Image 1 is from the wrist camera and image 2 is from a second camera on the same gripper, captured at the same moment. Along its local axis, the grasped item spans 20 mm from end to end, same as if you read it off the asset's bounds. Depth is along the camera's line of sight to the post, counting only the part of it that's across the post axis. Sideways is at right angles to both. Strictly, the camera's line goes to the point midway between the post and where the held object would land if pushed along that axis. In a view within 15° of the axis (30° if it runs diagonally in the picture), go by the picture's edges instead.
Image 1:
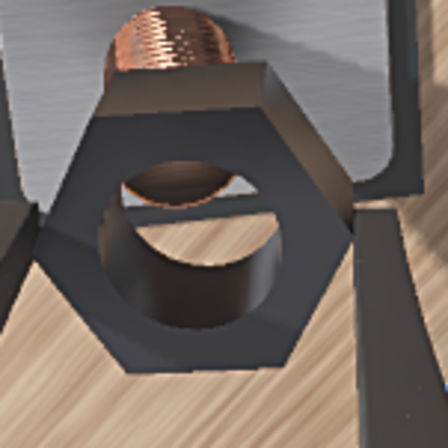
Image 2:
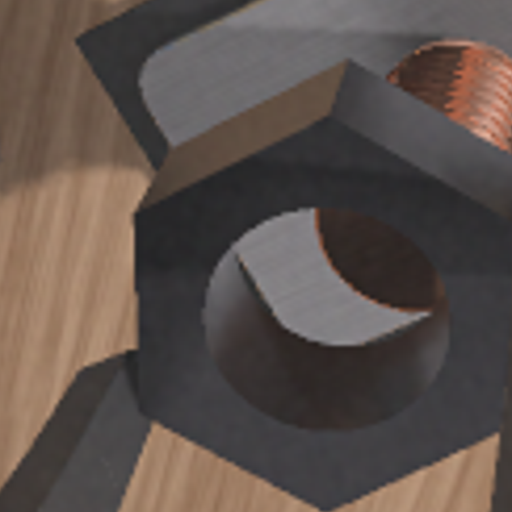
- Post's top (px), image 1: (175, 140)
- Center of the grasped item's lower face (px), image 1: (203, 189)
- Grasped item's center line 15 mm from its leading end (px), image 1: (193, 231)
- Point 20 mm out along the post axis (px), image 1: (179, 191)
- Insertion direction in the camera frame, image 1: [-0.15, -0.32, 0.94]
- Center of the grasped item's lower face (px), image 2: (346, 246)
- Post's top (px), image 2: (409, 228)
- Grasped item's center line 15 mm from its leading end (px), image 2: (333, 300)
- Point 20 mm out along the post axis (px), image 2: (373, 304)
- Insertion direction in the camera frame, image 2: [0.12, -0.35, 0.93]
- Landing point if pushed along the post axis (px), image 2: (366, 209)
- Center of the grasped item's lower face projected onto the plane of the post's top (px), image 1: (200, 163)

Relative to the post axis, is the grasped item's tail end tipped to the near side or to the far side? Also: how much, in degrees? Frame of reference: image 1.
1 deg to the near side

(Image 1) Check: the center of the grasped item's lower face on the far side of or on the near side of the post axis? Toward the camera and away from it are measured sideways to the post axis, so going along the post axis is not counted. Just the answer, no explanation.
Far side

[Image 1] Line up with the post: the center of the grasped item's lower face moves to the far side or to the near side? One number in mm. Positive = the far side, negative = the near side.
-4.2
